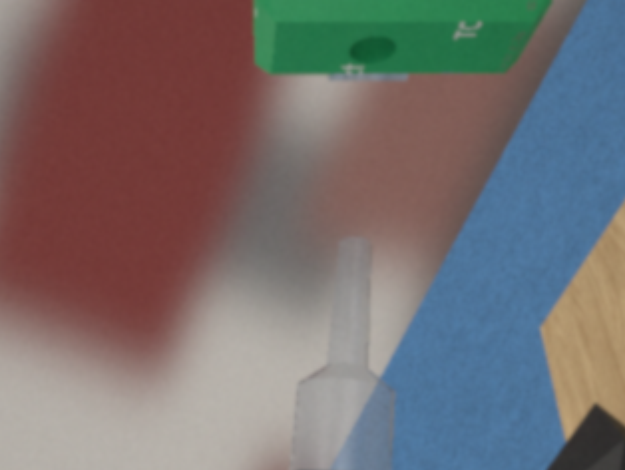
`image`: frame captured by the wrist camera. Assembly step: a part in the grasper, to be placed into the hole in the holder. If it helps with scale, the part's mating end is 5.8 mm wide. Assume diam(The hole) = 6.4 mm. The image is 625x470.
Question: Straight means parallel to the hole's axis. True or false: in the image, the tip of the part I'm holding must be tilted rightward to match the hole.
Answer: False

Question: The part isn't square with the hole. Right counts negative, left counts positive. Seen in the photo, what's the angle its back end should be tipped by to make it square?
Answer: -5.9°

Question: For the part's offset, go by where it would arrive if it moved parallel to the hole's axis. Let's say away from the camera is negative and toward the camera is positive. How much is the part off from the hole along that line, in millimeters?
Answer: -10.5 mm

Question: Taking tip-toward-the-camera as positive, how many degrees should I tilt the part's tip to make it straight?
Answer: 2.2 degrees

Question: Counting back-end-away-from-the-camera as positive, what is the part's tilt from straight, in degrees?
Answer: -2.2 degrees

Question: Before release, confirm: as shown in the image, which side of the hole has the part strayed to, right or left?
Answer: Left

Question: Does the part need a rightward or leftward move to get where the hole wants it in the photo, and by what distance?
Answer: Rightward, 3.7 mm

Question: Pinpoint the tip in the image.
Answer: (355, 242)

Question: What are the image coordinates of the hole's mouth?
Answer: (372, 50)

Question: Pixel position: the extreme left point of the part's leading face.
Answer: (339, 242)

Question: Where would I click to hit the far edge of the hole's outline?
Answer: (373, 63)

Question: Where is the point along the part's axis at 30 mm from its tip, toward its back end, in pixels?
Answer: (341, 450)

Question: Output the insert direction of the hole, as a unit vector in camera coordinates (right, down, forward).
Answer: [0.00, -0.97, 0.26]

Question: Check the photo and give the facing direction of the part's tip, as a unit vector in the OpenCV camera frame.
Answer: [0.11, -0.96, 0.28]

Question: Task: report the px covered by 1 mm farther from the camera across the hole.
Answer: 4.1

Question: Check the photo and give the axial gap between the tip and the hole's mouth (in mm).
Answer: 24.4 mm

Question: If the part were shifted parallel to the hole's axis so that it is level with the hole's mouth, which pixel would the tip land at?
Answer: (348, 92)

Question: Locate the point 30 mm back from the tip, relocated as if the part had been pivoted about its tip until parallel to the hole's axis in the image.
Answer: (364, 451)

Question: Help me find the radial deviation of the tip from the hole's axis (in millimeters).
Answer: 11.1 mm
